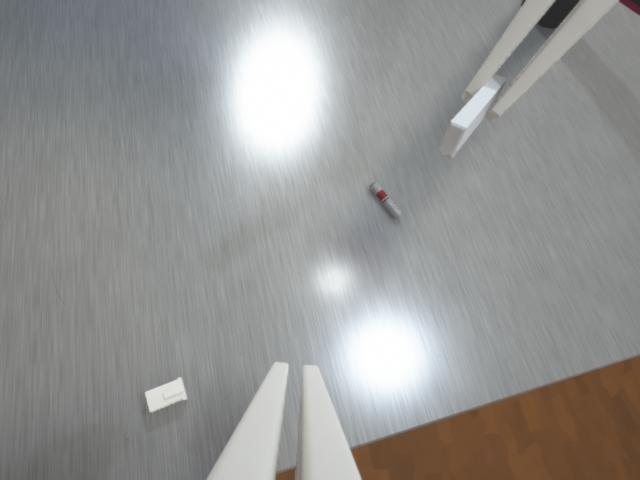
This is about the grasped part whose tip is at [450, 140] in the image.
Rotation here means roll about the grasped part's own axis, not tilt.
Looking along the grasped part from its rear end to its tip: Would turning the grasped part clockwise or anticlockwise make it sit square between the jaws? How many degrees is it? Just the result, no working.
anticlockwise, 15°
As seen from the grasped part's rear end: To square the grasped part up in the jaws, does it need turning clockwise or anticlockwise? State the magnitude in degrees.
anticlockwise, 15°
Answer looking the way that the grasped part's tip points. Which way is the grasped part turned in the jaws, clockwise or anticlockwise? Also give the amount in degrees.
clockwise, 15°
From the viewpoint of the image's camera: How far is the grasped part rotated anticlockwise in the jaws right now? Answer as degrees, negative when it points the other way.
15
